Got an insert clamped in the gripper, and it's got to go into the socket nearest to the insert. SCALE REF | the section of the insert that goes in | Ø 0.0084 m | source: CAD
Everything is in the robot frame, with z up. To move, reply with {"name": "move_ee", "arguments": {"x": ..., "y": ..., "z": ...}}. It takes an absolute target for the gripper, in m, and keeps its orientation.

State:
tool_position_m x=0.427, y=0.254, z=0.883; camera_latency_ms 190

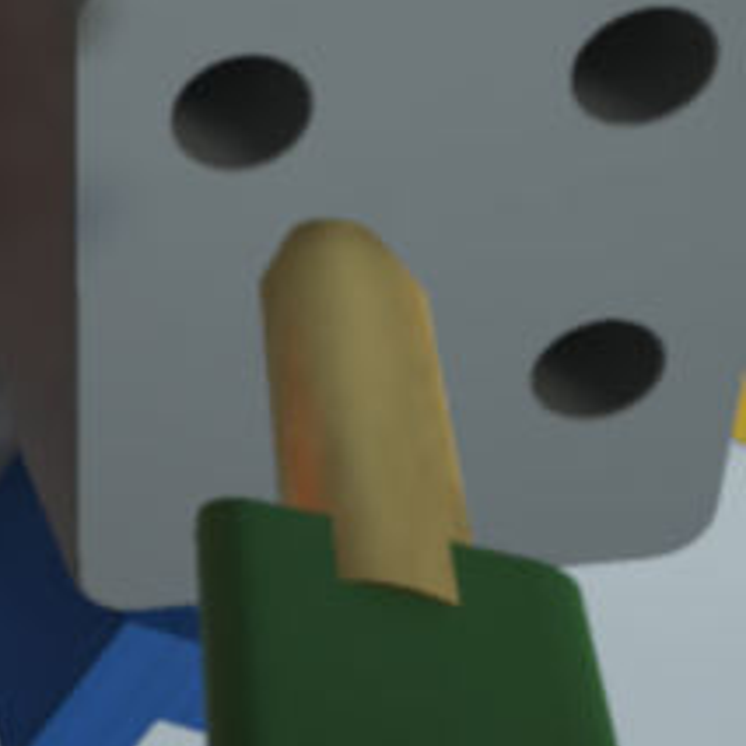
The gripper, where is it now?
x=0.427, y=0.254, z=0.883
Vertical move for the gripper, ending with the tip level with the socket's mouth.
{"name": "move_ee", "arguments": {"x": 0.427, "y": 0.254, "z": 0.871}}
